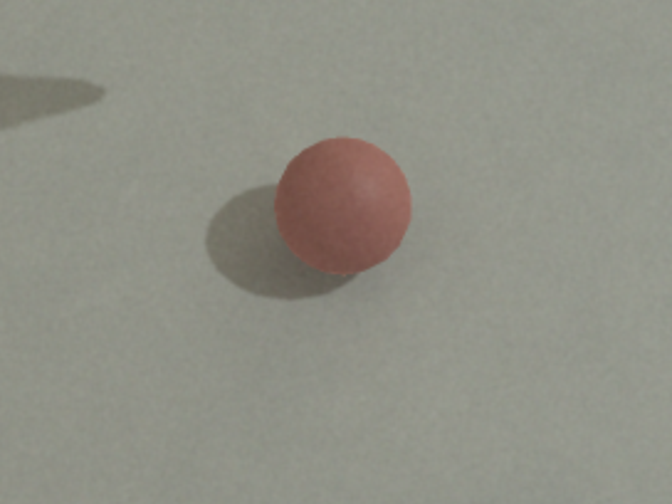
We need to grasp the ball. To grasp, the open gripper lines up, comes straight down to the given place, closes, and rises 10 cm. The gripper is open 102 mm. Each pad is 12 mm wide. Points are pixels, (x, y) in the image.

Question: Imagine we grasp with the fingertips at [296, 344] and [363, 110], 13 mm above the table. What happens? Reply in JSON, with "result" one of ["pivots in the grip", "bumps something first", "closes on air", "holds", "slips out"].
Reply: {"result": "holds"}
